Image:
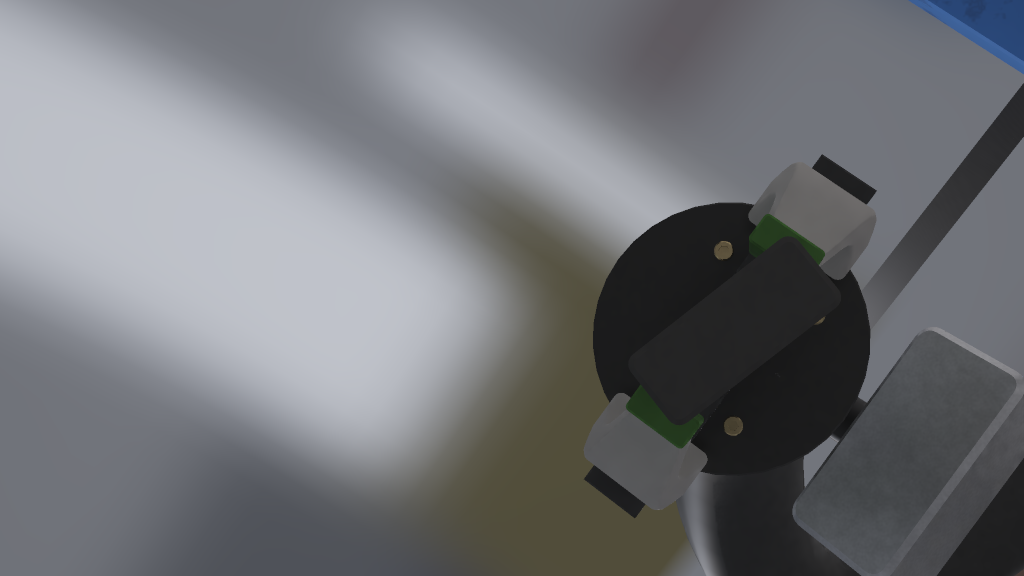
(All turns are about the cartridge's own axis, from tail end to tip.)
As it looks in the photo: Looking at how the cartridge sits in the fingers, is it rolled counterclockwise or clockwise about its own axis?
Clockwise
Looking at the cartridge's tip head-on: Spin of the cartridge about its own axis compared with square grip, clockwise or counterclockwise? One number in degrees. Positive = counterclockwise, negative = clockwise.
-16
